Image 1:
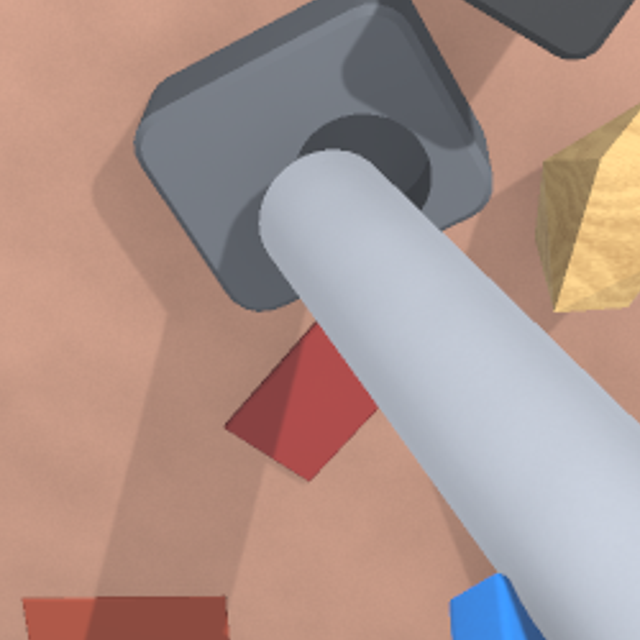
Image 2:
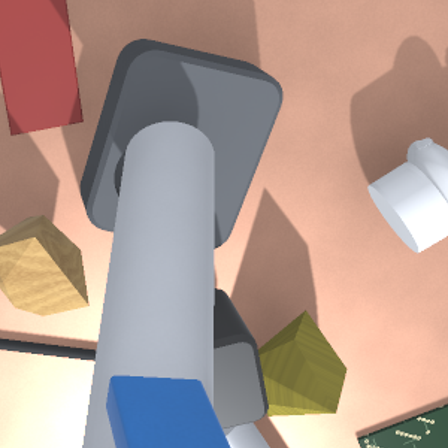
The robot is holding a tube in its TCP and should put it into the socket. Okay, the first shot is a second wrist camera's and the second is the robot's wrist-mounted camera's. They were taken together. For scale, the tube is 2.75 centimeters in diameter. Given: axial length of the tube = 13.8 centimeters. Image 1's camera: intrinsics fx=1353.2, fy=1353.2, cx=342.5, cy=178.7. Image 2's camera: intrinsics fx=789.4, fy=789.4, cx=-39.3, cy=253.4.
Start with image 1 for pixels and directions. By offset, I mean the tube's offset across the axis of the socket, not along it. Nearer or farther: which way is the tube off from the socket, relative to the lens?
Farther
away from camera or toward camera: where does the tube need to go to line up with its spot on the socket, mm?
toward camera, 4.8 mm
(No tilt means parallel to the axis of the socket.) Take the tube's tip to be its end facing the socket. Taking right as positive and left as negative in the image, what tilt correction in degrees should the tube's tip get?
21°
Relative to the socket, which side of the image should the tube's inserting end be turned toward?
Right
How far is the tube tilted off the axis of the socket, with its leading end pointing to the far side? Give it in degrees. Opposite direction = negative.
3
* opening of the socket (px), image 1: (362, 177)
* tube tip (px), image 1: (325, 214)
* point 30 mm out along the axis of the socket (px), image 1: (361, 246)
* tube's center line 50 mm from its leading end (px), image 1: (423, 328)
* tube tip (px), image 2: (169, 158)
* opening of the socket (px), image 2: (156, 175)
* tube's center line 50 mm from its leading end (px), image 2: (161, 263)
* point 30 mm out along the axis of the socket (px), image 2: (176, 209)
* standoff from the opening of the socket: 7.9 mm
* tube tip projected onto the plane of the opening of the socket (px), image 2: (163, 151)
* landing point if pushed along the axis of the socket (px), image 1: (326, 197)
